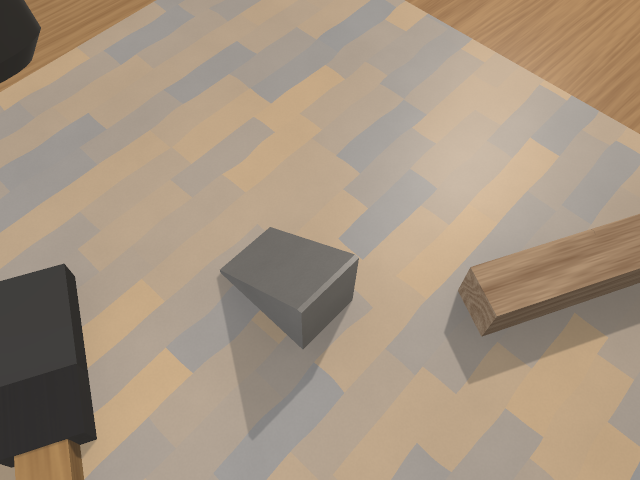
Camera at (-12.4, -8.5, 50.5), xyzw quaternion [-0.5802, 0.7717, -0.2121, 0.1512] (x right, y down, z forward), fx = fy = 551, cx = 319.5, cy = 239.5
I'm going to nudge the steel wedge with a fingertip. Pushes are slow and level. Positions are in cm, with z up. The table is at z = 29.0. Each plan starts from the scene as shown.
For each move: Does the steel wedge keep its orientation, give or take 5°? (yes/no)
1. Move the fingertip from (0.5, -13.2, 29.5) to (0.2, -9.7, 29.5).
no
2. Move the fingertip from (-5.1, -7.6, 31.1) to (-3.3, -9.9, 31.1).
yes
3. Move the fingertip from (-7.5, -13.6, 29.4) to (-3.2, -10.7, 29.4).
yes
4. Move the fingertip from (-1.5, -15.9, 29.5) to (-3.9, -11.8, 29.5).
no
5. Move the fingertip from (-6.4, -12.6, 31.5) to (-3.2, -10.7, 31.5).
yes
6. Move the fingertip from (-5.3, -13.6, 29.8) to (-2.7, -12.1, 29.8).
no
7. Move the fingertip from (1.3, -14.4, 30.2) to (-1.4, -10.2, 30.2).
no
